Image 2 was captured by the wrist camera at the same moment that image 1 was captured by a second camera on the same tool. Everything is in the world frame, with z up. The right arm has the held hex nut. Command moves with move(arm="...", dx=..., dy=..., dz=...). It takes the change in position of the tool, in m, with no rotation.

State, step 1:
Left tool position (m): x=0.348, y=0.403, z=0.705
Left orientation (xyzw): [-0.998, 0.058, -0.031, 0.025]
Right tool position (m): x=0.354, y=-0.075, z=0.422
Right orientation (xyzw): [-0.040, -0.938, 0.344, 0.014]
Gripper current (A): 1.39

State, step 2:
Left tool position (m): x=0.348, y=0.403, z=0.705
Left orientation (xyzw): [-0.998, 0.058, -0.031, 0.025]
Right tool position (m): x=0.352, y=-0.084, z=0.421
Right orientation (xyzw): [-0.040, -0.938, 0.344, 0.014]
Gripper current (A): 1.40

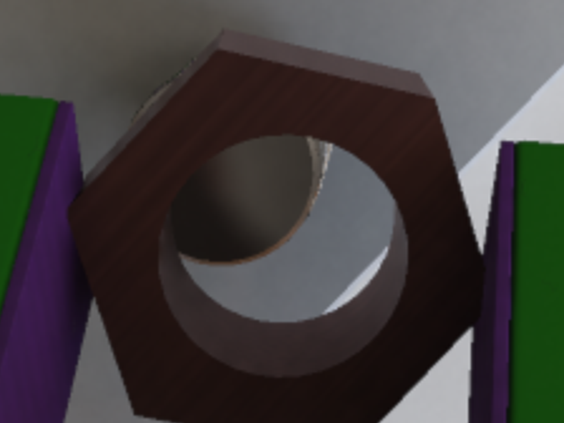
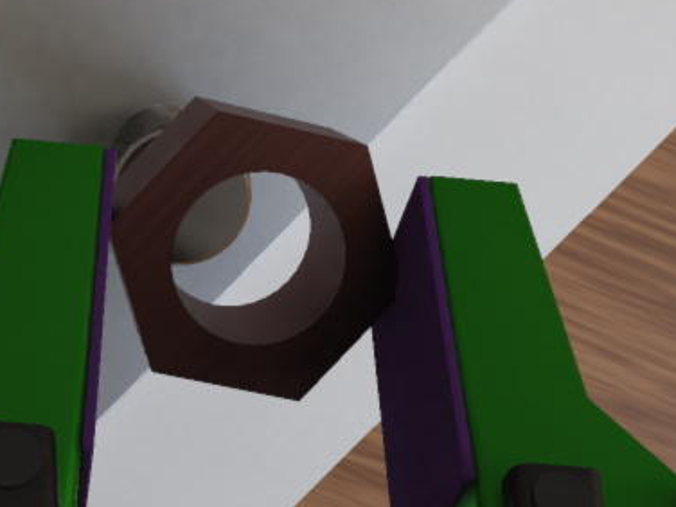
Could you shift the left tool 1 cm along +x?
move(arm="left", dx=0.010, dy=0.000, dz=0.000)
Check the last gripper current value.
1.40 A
